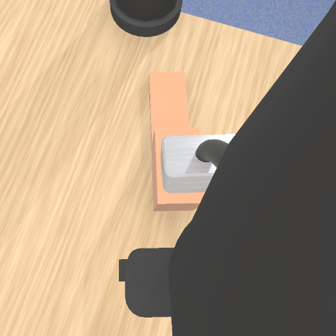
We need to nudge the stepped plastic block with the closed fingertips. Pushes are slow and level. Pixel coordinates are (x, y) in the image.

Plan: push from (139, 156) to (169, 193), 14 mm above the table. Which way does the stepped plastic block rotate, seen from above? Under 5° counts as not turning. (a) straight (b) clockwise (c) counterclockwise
c

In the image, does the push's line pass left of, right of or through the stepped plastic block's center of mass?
Left of it

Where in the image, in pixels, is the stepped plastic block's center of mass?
(173, 158)

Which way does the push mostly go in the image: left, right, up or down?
down
